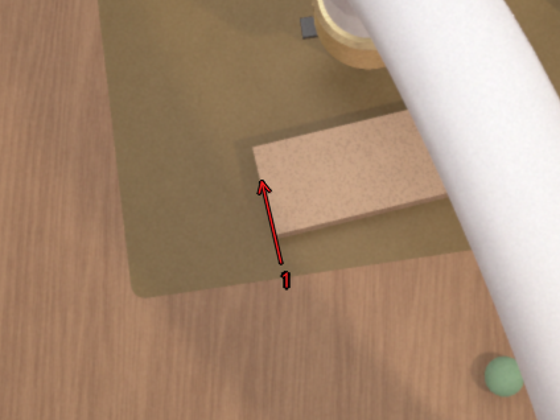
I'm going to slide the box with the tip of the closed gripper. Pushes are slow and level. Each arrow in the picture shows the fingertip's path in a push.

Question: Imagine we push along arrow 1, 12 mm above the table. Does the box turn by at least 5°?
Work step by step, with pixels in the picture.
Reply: The push goes from [281, 263] to [261, 182].
In the picture, it goes mostly up.
The center of mass is at [353, 171].
The push's line passes left of the center of mass.
Pushing up, left of the center of mass, turns it clockwise.
Answer: Yes.
